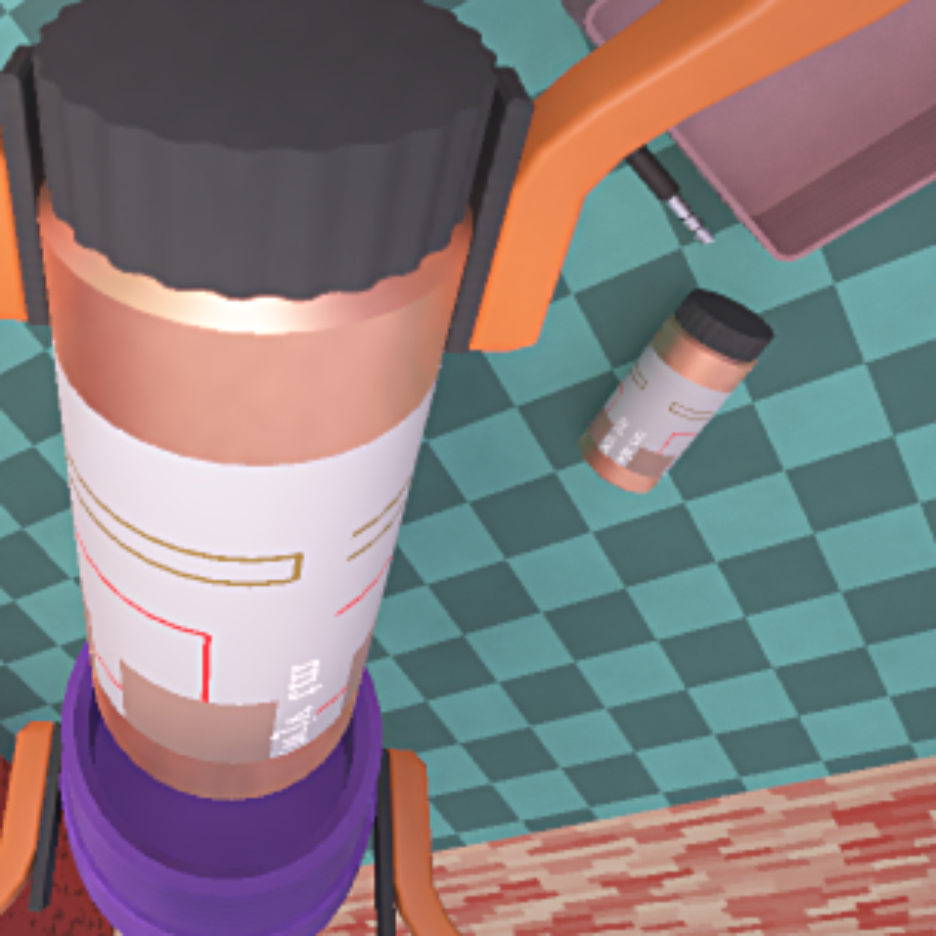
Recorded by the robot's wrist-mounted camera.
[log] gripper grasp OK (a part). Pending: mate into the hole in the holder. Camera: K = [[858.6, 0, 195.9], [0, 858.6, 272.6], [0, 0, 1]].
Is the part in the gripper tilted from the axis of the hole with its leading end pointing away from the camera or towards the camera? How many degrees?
0°
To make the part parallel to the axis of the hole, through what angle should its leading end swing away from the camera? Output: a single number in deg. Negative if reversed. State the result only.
0
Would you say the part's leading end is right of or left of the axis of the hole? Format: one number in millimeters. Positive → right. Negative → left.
0.0
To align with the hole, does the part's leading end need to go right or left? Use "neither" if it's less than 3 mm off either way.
neither
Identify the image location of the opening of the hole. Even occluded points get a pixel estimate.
[221, 708]
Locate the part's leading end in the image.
[224, 663]
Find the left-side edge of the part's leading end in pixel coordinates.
[109, 653]
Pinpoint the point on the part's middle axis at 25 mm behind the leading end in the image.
[230, 560]
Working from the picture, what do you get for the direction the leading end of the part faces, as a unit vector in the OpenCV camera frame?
[-0.01, 0.80, 0.60]
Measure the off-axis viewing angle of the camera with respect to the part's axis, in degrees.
29
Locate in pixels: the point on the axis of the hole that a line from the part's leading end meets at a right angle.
[224, 663]
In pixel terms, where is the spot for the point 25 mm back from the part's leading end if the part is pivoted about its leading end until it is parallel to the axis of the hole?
[230, 560]
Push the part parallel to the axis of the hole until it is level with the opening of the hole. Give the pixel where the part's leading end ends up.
[221, 708]
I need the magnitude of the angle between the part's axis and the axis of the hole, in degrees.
0
